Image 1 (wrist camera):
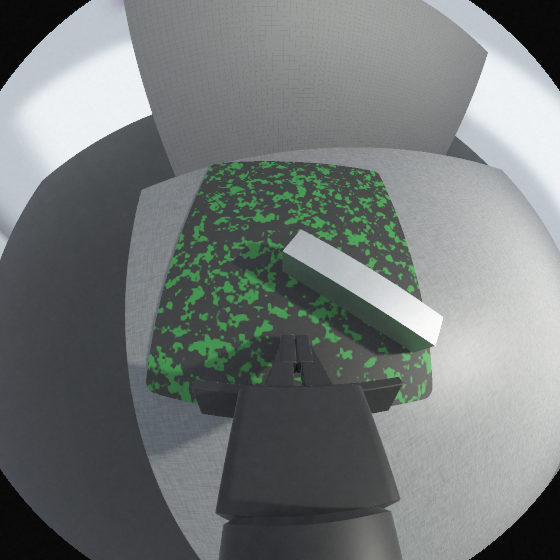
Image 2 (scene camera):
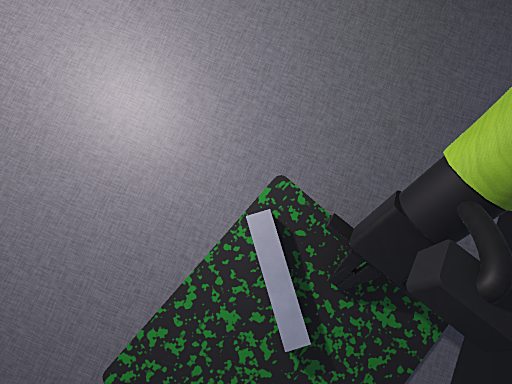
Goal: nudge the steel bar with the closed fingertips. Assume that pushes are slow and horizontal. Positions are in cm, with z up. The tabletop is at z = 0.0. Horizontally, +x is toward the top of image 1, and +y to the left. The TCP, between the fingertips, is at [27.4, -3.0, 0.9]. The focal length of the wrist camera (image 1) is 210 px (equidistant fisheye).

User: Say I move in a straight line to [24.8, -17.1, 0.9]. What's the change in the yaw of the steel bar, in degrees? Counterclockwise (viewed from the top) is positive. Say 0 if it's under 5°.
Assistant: 0
